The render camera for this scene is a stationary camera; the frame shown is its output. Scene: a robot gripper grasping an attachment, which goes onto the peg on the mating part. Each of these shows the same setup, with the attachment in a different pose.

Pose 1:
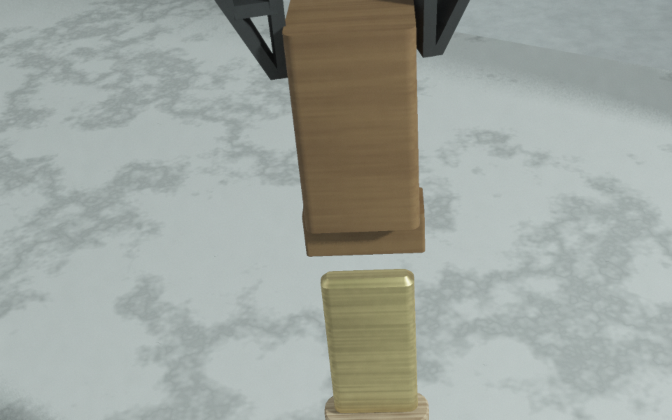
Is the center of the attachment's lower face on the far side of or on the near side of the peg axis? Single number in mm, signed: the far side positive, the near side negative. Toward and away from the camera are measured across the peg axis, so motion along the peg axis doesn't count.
0.3

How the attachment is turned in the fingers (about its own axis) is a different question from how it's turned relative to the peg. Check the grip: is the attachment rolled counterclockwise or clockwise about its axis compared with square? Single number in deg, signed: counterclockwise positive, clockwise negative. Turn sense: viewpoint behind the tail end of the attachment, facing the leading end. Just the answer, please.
-13

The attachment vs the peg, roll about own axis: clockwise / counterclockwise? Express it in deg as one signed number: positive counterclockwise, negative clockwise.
0

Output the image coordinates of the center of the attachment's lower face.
(365, 241)

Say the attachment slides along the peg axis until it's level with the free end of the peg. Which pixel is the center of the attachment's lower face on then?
(368, 273)

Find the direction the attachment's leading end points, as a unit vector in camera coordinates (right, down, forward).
[0.07, 0.82, 0.57]

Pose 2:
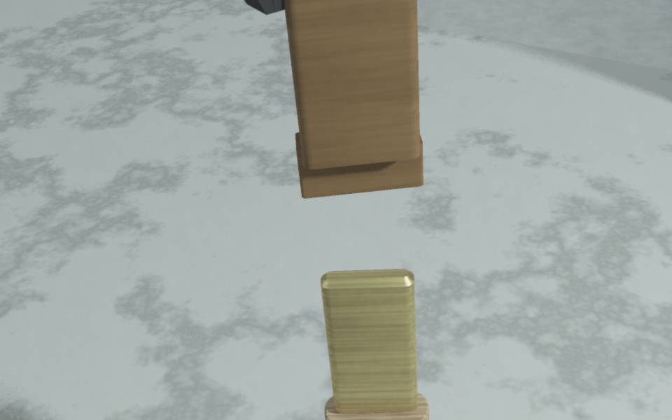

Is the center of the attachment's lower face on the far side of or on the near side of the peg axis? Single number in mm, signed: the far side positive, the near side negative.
4.0

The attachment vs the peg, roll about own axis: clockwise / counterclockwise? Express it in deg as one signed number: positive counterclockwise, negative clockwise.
7

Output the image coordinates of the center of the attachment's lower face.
(360, 180)

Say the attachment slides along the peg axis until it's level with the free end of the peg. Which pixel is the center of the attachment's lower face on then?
(366, 264)

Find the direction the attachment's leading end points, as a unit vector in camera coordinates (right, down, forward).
[0.07, 0.82, 0.57]

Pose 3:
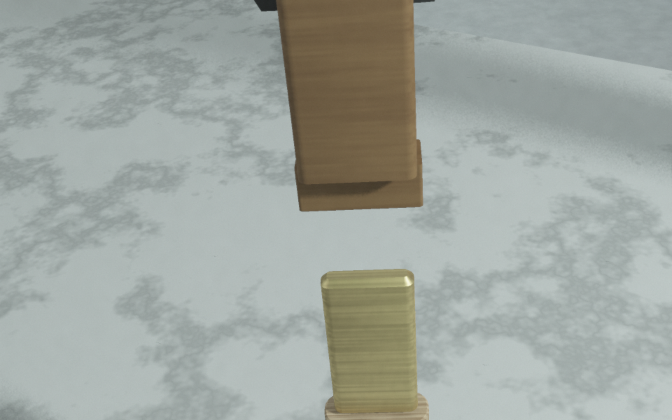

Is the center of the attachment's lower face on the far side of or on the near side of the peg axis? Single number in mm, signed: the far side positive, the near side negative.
0.0

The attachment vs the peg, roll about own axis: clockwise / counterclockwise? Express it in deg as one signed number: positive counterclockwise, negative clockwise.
0

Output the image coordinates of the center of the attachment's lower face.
(361, 196)

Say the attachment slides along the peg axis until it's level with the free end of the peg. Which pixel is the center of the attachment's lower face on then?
(366, 274)

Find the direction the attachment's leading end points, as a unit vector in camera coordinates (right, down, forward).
[0.07, 0.82, 0.57]

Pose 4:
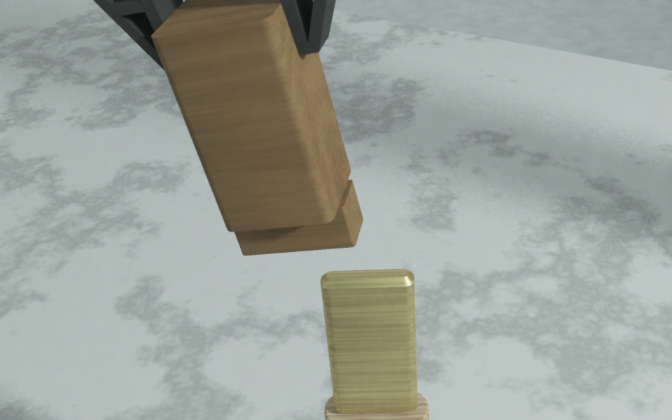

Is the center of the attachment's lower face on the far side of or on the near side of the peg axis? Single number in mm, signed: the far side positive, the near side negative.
-0.9

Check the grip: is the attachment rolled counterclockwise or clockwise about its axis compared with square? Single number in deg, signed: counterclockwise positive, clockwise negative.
2

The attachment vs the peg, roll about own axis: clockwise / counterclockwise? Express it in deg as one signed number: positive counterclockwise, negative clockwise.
-9

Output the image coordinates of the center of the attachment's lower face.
(303, 237)

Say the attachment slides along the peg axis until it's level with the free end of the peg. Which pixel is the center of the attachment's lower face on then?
(308, 282)

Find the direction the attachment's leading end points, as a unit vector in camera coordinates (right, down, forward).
[0.24, 0.81, 0.53]
